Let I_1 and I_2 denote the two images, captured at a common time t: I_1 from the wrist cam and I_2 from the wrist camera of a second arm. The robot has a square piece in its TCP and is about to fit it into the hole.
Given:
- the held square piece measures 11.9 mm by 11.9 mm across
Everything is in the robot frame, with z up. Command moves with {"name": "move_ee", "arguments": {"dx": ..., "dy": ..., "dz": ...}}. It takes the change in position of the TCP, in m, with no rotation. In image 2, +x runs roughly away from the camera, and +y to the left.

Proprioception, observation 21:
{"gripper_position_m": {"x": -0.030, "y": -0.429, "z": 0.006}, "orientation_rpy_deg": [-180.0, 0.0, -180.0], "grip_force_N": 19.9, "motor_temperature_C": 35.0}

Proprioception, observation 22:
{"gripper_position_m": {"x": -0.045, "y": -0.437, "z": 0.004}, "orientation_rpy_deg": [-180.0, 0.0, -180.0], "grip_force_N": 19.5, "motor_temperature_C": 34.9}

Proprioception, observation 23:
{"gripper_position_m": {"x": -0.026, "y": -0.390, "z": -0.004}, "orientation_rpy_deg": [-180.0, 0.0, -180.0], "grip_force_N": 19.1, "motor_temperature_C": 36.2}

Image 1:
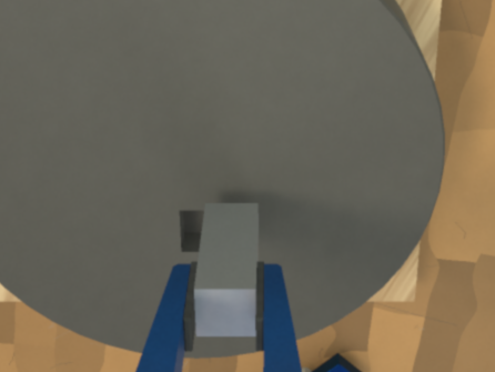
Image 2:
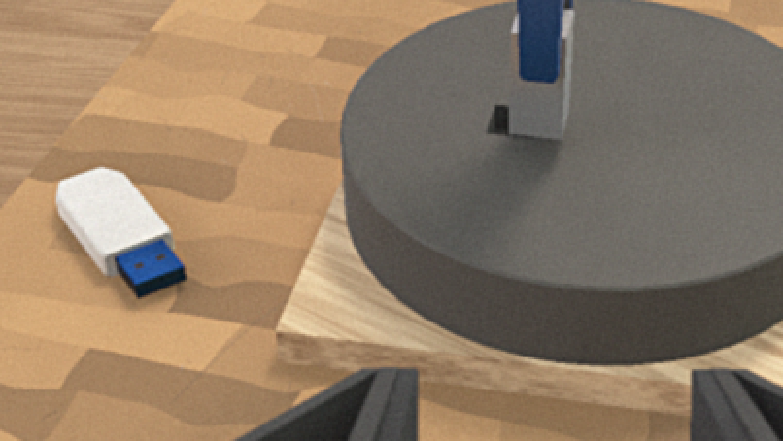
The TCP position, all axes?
{"x": -0.026, "y": -0.390, "z": -0.004}
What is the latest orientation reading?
[-180.0, 0.0, -180.0]
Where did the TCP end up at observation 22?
{"x": -0.045, "y": -0.437, "z": 0.004}
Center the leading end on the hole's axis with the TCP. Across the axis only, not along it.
{"name": "move_ee", "arguments": {"dx": 0.007, "dy": 0.006, "dz": 0.000}}
